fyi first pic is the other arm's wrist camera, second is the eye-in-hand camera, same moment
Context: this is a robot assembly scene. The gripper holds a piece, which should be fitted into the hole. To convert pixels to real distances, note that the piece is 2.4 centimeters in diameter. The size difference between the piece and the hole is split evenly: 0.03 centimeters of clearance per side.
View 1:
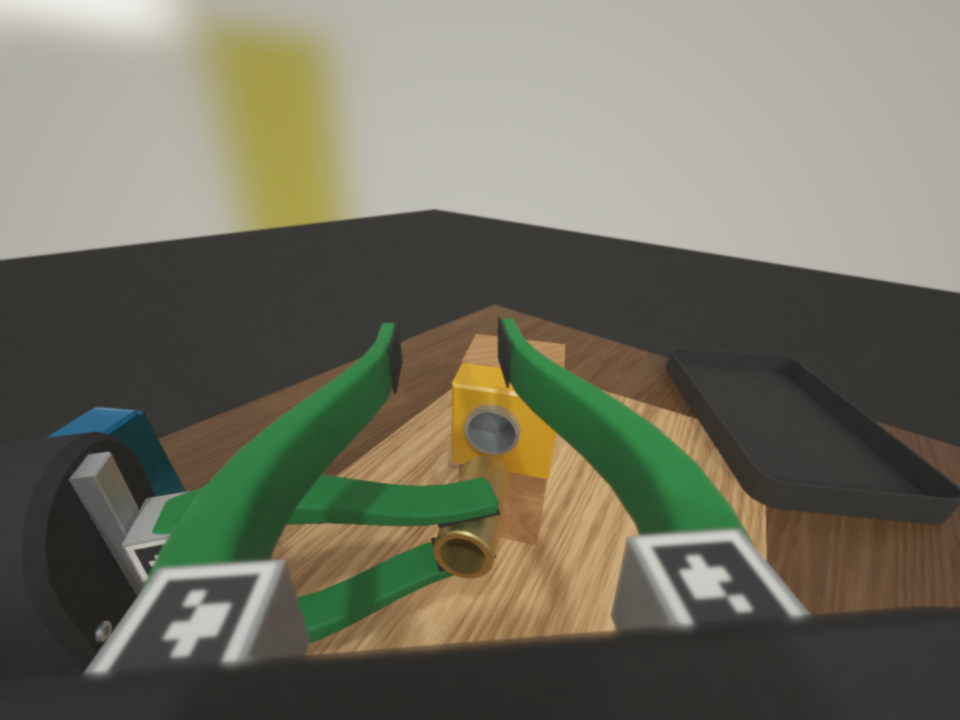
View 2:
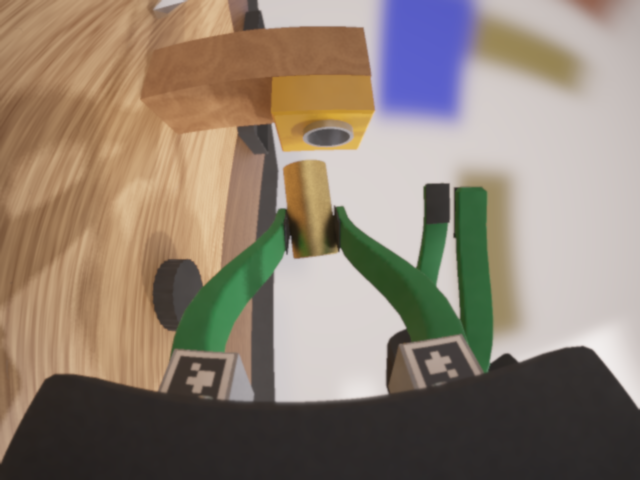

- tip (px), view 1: (485, 476)
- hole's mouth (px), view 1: (491, 432)
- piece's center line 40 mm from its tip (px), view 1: (467, 538)
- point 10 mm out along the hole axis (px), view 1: (487, 445)
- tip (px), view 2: (304, 167)
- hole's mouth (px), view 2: (328, 137)
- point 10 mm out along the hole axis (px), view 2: (329, 154)
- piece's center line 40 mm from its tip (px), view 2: (313, 239)
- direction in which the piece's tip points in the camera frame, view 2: [-0.13, -0.99, 0.05]
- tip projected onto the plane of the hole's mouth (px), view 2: (303, 139)
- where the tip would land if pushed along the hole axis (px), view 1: (491, 454)
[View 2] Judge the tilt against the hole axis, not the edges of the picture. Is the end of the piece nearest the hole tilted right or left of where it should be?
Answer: left
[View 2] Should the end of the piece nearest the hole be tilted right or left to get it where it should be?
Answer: right
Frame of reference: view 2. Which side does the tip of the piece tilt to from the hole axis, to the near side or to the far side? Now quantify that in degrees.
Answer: near side, 0.2 degrees
